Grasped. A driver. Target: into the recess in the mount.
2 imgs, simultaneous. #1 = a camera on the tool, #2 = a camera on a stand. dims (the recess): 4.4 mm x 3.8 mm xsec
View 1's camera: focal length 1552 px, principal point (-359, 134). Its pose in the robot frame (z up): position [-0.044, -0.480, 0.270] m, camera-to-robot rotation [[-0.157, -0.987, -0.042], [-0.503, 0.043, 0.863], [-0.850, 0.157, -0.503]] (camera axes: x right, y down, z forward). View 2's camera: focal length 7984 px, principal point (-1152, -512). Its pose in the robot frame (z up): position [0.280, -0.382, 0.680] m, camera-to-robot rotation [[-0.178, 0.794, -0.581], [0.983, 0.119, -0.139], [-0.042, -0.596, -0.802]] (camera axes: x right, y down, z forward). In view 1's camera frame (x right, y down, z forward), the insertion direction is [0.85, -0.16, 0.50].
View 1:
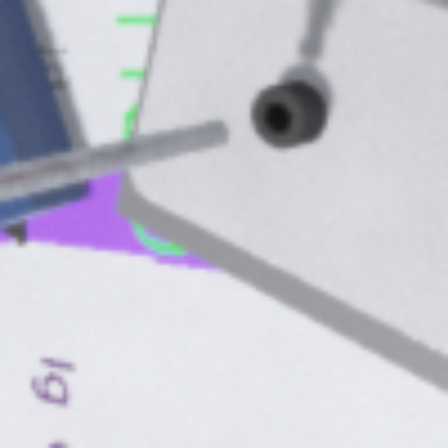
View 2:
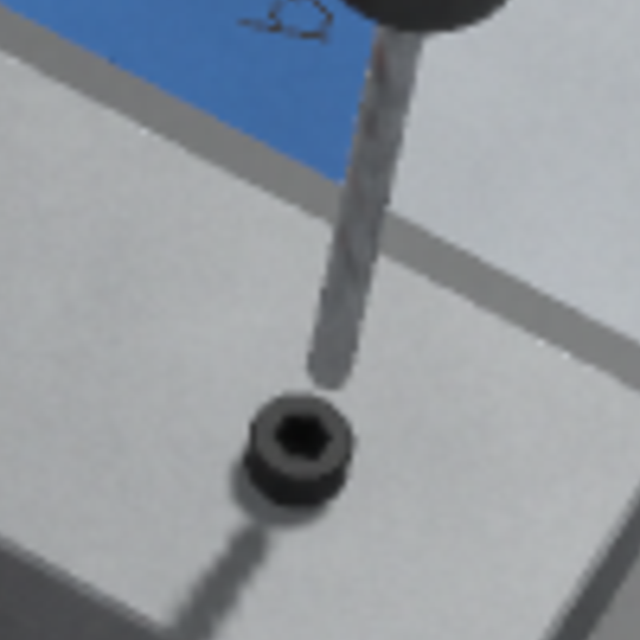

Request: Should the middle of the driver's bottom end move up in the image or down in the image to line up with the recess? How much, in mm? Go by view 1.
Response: up, 0.1 mm
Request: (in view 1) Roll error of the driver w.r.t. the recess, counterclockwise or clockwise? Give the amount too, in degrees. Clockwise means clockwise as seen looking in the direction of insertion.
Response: Can't tell exactly from this view: somewhere between 29° clockwise and 7° counterclockwise. I'd look again from closer, or from another side.
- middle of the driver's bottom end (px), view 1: (219, 132)
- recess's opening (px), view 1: (276, 117)
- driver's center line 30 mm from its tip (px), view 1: (52, 171)
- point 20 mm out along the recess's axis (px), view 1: (173, 142)
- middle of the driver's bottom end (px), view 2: (328, 373)
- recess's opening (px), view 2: (302, 436)
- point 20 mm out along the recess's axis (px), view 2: (328, 312)
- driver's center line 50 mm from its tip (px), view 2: (397, 44)
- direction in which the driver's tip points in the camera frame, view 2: [0.04, 0.60, 0.80]
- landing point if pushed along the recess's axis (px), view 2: (315, 435)
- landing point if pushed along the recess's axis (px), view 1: (270, 120)
